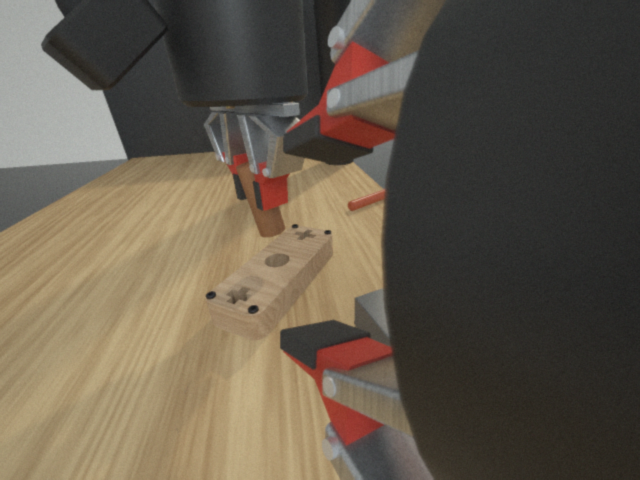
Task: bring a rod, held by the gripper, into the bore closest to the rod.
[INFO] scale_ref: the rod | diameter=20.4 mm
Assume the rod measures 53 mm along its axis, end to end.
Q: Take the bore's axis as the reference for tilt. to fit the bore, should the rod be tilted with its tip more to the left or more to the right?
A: left
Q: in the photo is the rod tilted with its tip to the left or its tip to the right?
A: right
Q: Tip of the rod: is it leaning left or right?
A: Right.
